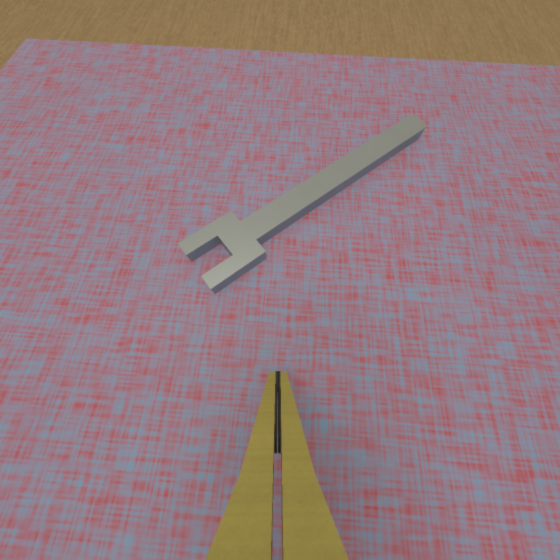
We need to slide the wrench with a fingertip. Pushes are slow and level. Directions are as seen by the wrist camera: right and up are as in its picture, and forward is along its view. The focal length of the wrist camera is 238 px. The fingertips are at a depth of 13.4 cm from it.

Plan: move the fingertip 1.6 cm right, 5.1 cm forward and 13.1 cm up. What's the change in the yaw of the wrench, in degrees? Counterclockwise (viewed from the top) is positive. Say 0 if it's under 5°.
-13

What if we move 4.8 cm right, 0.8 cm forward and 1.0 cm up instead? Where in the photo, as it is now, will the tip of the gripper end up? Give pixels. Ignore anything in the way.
(359, 355)

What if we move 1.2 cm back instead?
(277, 387)
